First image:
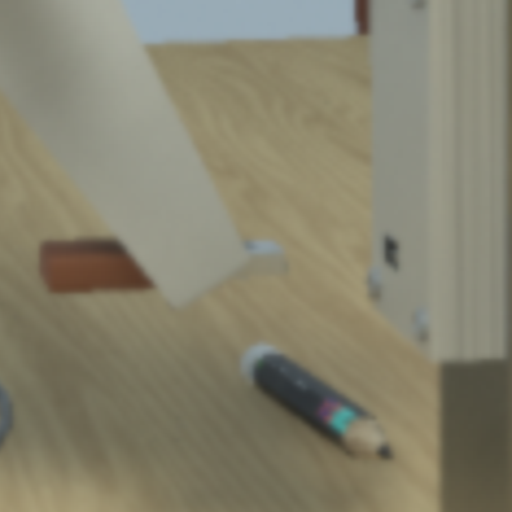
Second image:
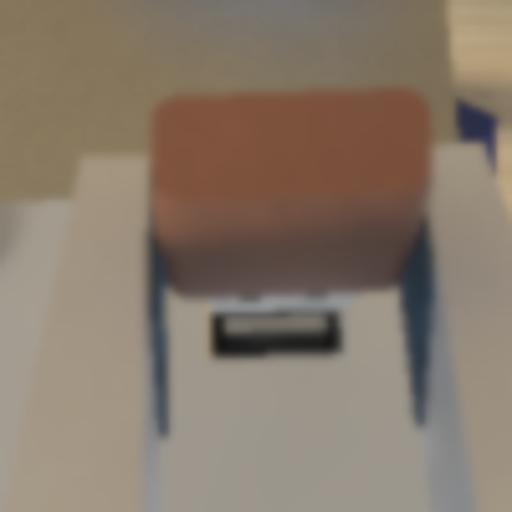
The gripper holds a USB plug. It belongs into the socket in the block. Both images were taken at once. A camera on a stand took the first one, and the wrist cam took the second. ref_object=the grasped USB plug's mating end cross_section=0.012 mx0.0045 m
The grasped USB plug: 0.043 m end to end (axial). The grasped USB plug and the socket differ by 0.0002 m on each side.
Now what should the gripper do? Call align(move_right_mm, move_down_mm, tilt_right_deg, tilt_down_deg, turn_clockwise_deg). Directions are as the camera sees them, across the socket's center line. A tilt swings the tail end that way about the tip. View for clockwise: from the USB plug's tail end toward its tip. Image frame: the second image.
align(0.0, 0.0, 0, 0, 0)
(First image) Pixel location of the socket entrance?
[391, 252]
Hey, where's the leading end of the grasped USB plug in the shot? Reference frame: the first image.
[279, 257]
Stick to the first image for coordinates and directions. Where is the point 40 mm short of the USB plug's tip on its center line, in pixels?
[60, 266]
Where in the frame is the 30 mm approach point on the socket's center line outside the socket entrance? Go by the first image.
[228, 259]
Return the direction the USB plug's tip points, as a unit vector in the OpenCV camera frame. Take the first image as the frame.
[0.99, -0.04, 0.14]
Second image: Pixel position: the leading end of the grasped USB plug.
[280, 285]
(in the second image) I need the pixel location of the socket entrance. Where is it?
[276, 331]
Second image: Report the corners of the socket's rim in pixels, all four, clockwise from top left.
[209, 308], [340, 303], [343, 354], [211, 359]
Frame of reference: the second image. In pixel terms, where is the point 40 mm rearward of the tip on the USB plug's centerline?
[291, 155]
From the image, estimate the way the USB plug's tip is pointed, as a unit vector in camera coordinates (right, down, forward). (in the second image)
[0.00, 0.35, 0.94]
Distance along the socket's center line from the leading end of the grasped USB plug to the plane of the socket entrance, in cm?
2.1 cm
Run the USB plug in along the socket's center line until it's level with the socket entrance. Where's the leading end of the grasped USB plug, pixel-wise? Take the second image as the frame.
[276, 331]
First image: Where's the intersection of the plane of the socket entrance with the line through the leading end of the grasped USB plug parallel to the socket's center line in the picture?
[391, 252]
